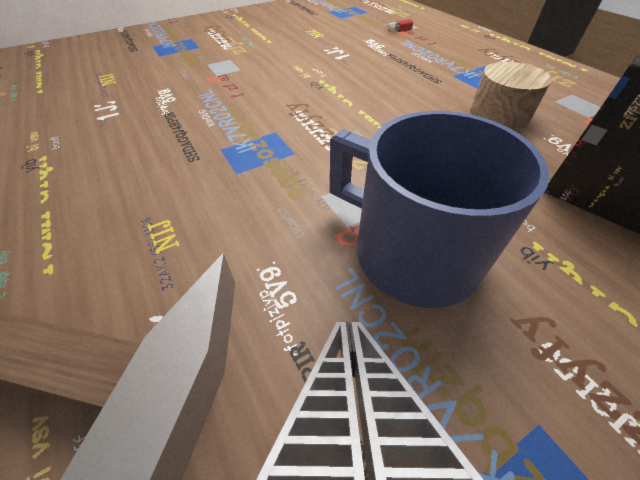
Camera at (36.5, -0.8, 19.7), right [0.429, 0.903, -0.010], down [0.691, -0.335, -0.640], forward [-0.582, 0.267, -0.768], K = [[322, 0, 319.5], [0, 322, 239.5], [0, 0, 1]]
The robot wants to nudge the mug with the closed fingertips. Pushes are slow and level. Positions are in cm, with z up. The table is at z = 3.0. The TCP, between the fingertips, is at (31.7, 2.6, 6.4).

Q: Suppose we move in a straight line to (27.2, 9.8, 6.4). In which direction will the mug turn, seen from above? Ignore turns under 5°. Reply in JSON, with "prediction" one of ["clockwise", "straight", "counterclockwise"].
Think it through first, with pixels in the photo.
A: The push goes from (348, 333) to (419, 214).
In the photo, it goes mostly up.
The center of mass is at (421, 214).
The push's line passes through the center of mass.
Pushing up, through the center of mass, slides it with almost no turn.
Answer: {"prediction": "straight"}

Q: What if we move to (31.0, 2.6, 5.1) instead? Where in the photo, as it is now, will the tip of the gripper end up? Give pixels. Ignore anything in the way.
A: (339, 332)

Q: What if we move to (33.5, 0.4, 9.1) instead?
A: (317, 377)

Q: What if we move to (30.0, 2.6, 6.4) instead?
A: (330, 302)

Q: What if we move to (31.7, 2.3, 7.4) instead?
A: (342, 327)

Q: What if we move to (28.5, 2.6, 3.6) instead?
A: (317, 304)

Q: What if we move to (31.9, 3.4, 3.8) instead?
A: (359, 352)

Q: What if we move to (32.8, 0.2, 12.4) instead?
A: (295, 313)
